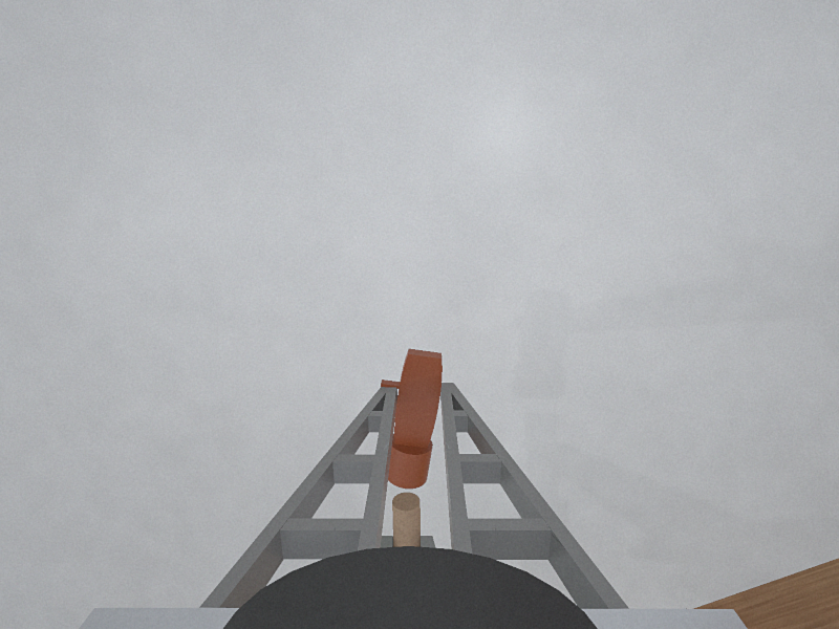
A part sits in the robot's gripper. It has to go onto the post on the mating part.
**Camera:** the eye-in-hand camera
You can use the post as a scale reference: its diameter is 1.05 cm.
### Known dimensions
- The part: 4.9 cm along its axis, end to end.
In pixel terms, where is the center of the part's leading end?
(406, 475)

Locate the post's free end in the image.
(406, 501)

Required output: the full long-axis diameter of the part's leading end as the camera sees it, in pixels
43

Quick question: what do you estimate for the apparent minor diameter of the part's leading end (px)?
26

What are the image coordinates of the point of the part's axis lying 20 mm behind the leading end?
(413, 428)

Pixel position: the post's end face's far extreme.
(406, 492)

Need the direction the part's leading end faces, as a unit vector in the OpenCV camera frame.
[-0.14, 0.95, 0.28]

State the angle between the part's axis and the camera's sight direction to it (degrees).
54

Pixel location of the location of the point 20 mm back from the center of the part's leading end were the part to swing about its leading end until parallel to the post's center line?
(405, 427)

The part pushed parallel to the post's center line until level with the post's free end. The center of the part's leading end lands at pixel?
(406, 498)

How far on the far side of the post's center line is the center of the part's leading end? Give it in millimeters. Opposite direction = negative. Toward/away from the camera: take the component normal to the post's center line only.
1.7

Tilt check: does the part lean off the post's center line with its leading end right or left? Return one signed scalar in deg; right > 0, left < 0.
-9

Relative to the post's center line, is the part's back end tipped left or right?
Right

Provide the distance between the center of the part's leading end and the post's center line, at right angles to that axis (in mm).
1.7
